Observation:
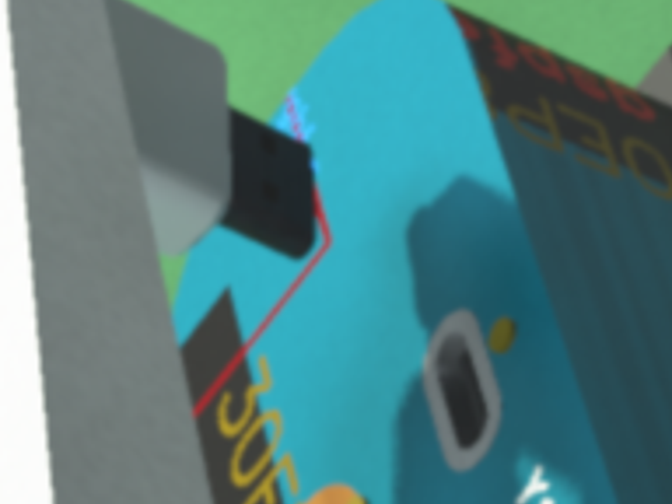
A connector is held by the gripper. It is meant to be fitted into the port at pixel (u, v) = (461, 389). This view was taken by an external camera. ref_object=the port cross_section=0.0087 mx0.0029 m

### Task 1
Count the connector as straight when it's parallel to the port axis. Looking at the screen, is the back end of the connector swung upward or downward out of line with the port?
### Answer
upward
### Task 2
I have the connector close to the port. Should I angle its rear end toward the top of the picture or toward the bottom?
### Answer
Bottom
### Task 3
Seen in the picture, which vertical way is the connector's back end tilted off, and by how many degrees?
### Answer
Up, 3°
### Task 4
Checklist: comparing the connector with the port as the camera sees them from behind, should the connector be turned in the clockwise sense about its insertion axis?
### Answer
No
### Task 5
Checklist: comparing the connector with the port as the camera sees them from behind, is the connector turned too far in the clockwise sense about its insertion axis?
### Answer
Yes
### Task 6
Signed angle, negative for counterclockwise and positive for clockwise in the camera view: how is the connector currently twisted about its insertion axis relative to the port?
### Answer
11°
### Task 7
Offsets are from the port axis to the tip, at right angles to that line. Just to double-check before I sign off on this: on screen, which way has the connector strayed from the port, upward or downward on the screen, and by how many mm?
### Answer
Upward, 6.4 mm
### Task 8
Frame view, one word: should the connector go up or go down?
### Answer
down
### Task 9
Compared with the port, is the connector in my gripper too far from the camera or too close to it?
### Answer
It's too far from the camera.
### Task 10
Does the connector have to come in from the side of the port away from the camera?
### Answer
Yes
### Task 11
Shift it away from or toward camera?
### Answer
Toward
